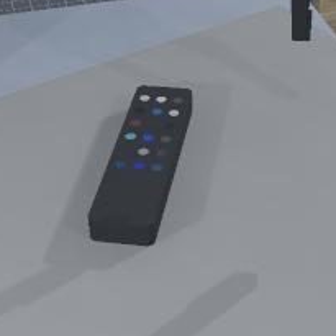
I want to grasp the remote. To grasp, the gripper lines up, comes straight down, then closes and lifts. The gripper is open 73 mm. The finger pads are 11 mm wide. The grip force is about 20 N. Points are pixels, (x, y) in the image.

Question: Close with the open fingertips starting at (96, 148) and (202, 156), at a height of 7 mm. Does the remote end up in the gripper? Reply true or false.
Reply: true
